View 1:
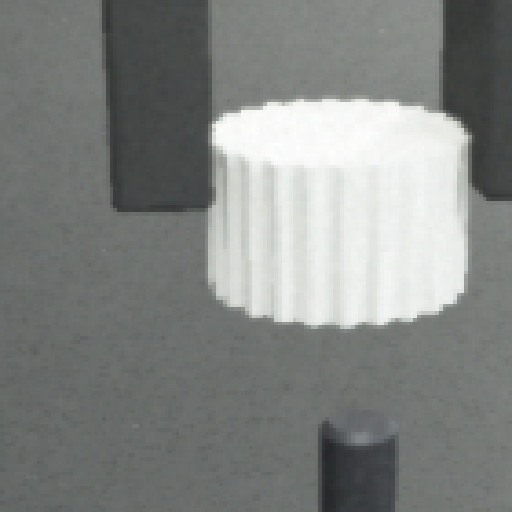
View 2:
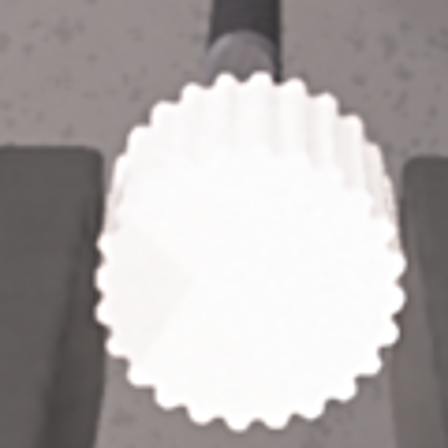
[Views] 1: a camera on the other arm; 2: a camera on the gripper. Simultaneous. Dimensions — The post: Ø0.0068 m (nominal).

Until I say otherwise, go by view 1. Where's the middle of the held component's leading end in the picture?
[337, 282]
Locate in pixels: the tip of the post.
[358, 420]
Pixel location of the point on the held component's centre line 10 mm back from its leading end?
[337, 171]
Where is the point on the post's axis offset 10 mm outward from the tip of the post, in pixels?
[359, 311]
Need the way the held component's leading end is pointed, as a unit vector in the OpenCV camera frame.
[0.00, 0.91, 0.42]
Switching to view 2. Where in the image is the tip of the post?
[243, 72]
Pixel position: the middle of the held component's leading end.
[251, 205]
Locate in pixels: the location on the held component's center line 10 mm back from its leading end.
[249, 265]
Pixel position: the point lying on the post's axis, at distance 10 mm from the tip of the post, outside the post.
[241, 118]
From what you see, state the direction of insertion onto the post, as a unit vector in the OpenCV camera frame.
[0.01, -0.23, 0.97]
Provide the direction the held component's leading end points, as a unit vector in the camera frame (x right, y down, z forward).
[0.01, -0.23, 0.97]
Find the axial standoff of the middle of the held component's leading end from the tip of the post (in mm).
10.1
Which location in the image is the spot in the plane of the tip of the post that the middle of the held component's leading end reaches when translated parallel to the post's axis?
[252, 153]
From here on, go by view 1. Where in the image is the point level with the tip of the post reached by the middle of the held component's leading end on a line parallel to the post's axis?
[336, 387]
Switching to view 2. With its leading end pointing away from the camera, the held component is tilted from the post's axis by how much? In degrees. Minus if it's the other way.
0
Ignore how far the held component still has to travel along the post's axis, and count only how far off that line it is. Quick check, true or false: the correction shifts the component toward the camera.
True
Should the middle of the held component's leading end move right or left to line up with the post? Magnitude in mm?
1.1 mm left
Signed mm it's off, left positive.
-1.1 mm
